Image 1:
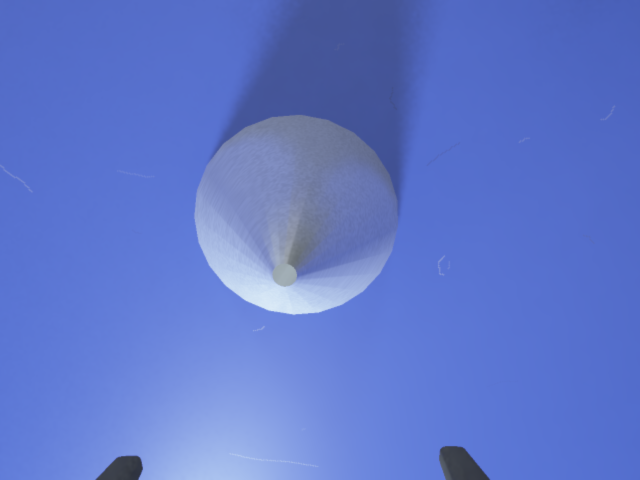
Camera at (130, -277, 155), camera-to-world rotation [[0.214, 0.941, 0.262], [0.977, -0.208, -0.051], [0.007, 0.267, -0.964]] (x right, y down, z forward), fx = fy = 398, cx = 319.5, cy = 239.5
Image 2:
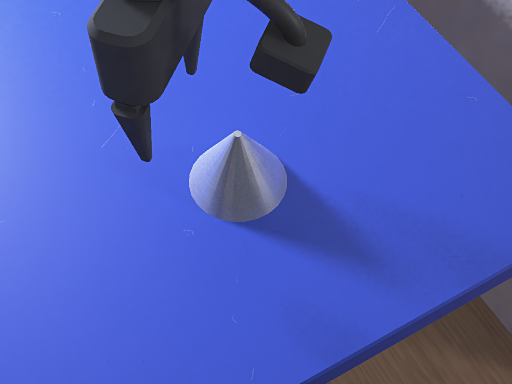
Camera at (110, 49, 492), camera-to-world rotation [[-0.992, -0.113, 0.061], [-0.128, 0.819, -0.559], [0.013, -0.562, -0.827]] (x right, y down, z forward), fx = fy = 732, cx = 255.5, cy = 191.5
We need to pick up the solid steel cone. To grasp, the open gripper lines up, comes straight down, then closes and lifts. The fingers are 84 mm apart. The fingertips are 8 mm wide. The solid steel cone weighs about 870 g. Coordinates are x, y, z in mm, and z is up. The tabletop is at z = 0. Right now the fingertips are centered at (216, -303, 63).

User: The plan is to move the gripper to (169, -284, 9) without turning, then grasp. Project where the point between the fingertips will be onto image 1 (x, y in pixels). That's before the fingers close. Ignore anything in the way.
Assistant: (320, 240)

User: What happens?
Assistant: A finger hits the solid steel cone on the way in.

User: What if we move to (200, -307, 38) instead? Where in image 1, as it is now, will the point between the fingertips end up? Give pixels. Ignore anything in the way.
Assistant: (273, 364)

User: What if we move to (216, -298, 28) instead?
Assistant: (311, 381)

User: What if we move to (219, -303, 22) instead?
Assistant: (299, 380)

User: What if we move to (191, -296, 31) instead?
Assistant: (301, 321)

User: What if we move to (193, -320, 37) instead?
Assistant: (231, 351)
